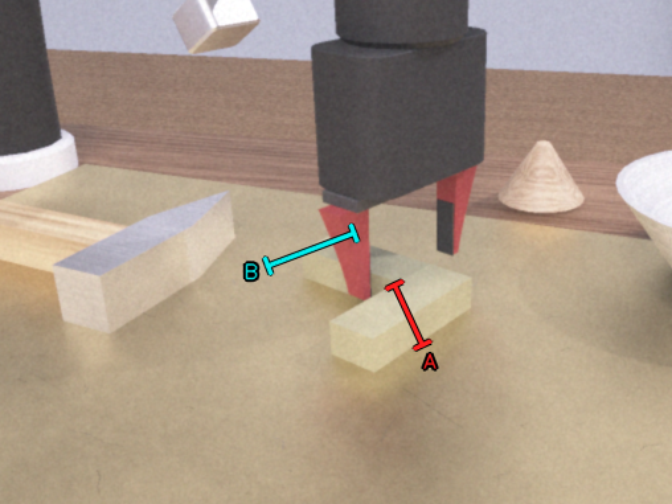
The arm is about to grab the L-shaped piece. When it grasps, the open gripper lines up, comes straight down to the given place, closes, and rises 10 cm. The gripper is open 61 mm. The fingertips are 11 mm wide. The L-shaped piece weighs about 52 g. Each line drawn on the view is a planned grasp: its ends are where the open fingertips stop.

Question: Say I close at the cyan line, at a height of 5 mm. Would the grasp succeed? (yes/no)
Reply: no
